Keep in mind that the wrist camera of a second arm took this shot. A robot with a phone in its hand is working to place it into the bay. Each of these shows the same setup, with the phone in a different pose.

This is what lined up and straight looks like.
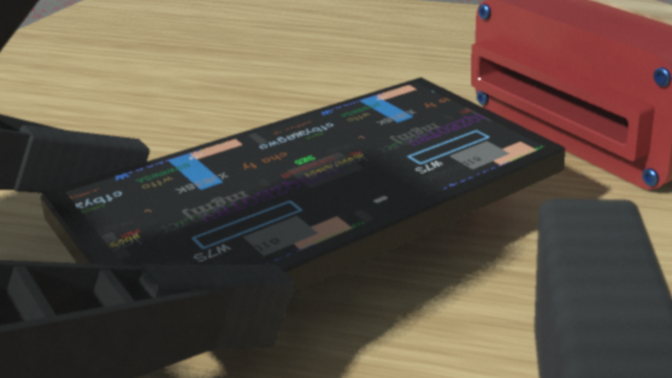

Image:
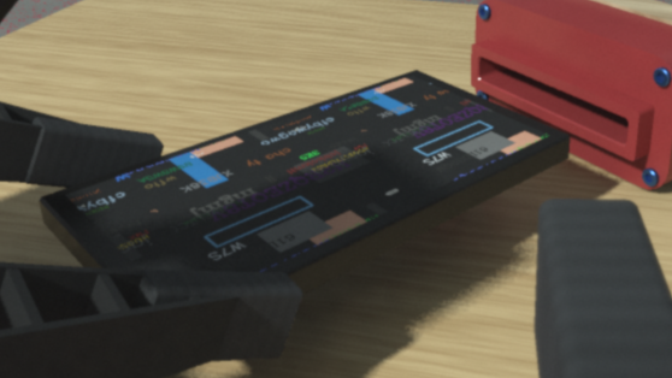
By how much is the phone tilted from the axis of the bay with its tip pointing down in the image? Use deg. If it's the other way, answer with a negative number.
-2
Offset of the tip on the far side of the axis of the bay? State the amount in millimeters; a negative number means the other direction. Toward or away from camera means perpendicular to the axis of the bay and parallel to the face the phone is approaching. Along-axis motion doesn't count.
-1.5
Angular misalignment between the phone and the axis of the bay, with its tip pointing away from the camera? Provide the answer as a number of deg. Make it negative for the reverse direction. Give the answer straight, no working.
3
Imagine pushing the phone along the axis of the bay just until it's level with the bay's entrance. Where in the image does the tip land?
(546, 89)

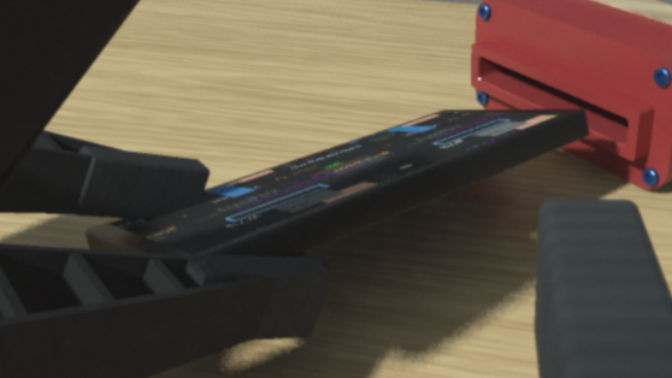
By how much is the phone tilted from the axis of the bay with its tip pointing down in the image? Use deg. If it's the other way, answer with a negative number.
1
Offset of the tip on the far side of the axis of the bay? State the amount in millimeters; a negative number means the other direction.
-1.1
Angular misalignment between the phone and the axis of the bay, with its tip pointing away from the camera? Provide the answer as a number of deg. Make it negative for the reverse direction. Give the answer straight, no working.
0
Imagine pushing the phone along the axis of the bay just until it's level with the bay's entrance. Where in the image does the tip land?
(551, 105)
